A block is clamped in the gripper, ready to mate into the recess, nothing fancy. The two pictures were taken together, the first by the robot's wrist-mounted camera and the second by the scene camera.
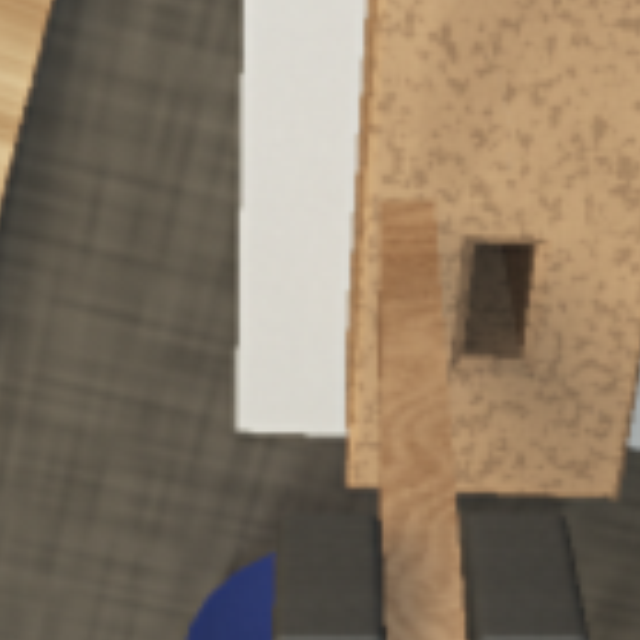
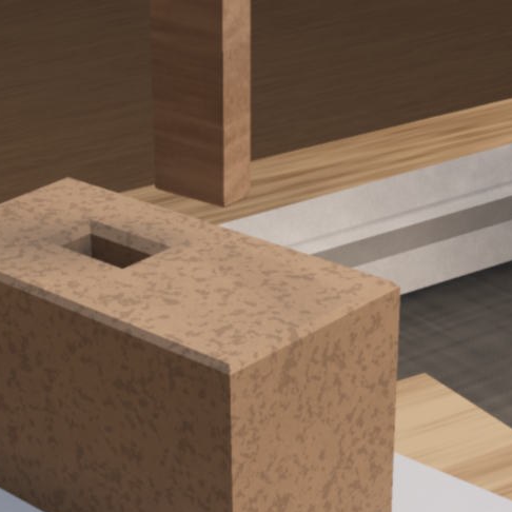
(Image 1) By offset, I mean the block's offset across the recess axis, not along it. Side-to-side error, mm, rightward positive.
-10.7 mm

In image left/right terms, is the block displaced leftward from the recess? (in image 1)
Yes

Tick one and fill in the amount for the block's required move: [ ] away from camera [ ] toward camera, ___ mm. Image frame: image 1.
Away from camera, 12.1 mm

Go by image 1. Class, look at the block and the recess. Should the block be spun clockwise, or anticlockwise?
clockwise

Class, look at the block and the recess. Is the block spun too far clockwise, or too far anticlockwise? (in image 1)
anticlockwise

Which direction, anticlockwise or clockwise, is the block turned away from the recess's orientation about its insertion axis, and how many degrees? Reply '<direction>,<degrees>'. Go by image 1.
anticlockwise,3
